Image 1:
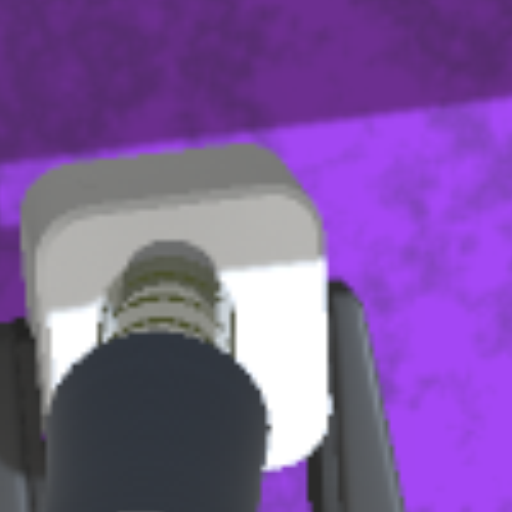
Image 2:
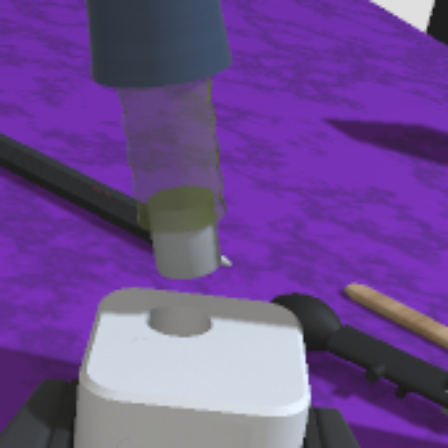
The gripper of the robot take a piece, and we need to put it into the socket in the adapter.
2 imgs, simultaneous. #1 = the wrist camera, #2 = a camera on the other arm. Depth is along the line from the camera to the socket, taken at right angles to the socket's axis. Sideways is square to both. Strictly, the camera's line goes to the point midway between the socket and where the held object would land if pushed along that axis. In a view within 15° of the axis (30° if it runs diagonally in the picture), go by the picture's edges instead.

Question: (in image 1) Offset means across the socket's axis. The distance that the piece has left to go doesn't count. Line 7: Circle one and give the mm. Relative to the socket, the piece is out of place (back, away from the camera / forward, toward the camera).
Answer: Forward, toward the camera, 4.8 mm
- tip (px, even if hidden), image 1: (171, 281)
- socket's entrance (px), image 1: (154, 299)
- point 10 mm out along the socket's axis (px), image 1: (171, 333)
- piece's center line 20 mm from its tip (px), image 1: (164, 364)
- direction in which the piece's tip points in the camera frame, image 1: [0.00, -0.39, 0.92]
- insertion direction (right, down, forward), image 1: [-0.23, -0.34, 0.91]
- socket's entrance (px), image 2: (178, 320)
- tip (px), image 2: (189, 265)
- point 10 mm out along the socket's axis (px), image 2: (184, 265)
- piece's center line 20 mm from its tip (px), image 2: (173, 152)
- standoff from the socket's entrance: 0.77 cm
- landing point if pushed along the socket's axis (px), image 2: (184, 307)
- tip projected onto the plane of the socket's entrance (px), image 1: (158, 256)
